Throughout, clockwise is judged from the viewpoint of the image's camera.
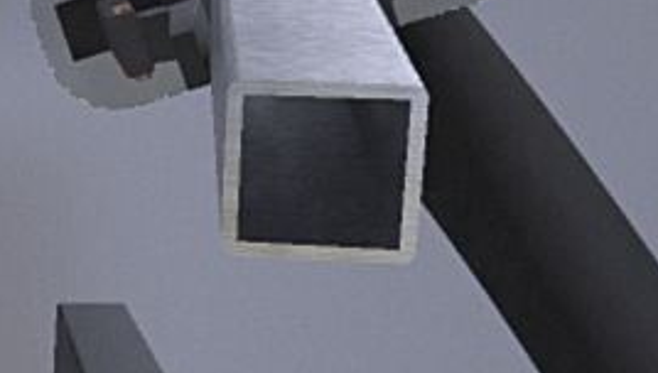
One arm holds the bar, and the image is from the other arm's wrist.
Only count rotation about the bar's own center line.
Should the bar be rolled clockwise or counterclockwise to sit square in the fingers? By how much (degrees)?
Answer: counterclockwise, 20°
